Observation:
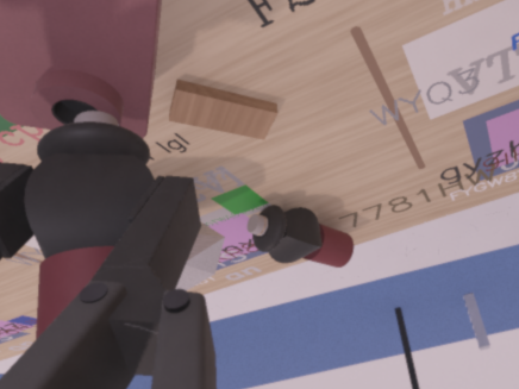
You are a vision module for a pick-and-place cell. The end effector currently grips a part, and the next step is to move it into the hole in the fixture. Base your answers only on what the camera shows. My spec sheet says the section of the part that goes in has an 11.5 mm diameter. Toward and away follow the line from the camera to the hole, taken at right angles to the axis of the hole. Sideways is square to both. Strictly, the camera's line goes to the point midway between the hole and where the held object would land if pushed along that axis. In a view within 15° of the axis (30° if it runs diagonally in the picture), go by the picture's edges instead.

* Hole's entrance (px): (77, 115)
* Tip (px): (96, 121)
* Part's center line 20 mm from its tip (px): (97, 179)
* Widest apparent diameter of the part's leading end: 42 px
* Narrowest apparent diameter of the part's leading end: 20 px
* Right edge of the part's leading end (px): (116, 124)
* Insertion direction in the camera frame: [-0.16, -0.83, 0.53]
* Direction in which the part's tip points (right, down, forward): [-0.23, -0.89, 0.38]
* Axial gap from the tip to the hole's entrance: 1.1 mm
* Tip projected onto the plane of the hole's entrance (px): (97, 118)
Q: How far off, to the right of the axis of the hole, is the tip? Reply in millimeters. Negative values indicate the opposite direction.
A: +5.3
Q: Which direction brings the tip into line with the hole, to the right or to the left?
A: Left
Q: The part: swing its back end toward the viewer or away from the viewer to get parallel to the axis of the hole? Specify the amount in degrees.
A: 5° toward
